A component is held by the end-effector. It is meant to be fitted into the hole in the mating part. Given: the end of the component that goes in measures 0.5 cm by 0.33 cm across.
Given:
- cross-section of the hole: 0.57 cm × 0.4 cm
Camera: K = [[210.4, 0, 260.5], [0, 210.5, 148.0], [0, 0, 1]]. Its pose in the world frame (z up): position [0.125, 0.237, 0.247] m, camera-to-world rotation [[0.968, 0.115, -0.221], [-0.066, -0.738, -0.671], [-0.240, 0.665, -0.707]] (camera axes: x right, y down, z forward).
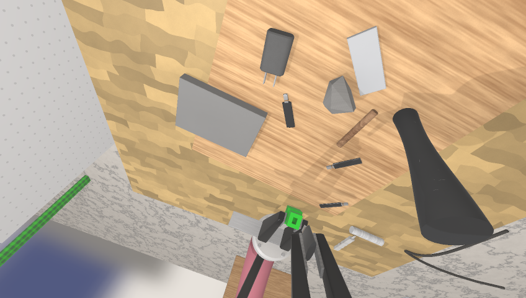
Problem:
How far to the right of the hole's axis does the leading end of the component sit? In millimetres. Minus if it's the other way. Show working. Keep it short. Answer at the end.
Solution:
Tip at (304, 228), hole at (294, 221)
Gap along the axis ≈ 15.8 mm
Pushed straight in, it lands at (301, 223)
Its miss has a component of 7.1 px to the right
Scale that way ≈ 1.11 px/mm
Offset = 7.1 / 1.11 = 6.4 mm
=> 6.4
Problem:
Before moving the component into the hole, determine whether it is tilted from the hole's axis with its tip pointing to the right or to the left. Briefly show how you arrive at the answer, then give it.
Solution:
Tip at (304, 228)
50 mm back along its center line: (310, 250)
If it were straight, that would be at (318, 250)
The difference has a component of 8.0 px to the left
At about 1.69 px/mm, that's 8.0 / 1.69 = 4.7 mm
Its back end leans asin(4.7 / 50) = 5° that way, so its tip points to the right
=> right
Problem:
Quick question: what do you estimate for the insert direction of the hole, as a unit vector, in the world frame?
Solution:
[-0.17, -0.76, -0.63]
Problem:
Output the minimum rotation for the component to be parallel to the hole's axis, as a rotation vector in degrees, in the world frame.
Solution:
[-1, 4, -4]
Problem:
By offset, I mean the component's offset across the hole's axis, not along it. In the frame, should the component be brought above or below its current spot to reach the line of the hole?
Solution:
Above
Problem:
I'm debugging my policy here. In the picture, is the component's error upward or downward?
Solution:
Downward
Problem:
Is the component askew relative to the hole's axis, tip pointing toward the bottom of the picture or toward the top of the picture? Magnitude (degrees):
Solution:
0°
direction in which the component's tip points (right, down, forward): [0.14, 0.11, 0.98]
